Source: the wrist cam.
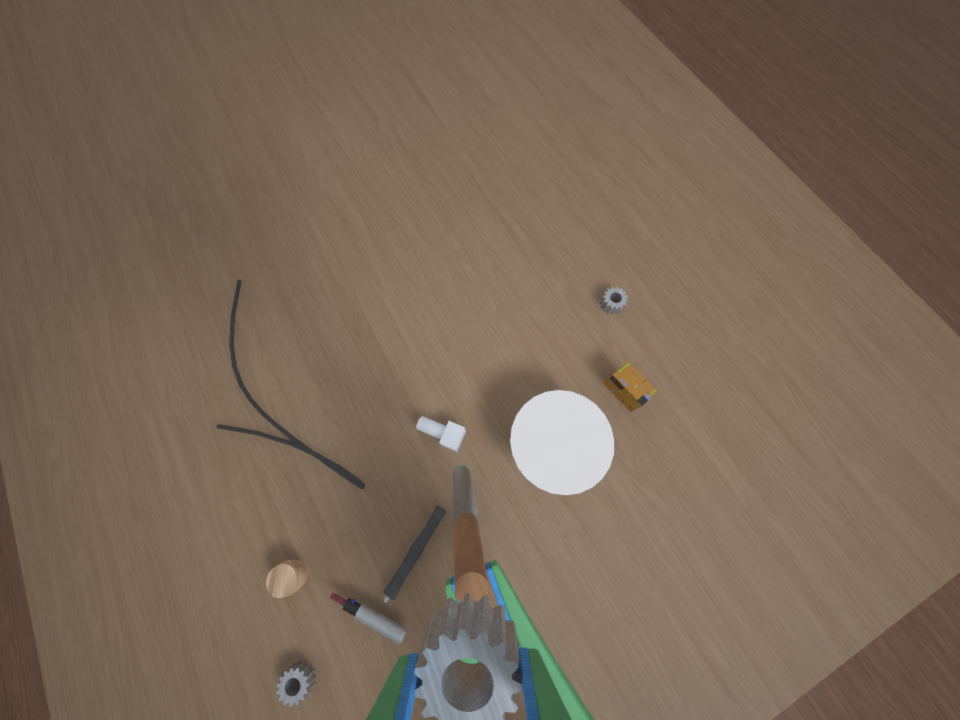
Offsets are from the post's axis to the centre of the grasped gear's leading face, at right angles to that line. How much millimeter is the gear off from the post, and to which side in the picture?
1 mm to the left
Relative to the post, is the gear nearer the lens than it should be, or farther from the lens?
Farther
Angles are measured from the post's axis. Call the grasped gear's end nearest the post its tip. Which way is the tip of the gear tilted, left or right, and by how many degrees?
Right, 6 degrees
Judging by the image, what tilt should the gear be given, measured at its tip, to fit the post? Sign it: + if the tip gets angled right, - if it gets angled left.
-6°
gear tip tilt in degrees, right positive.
6
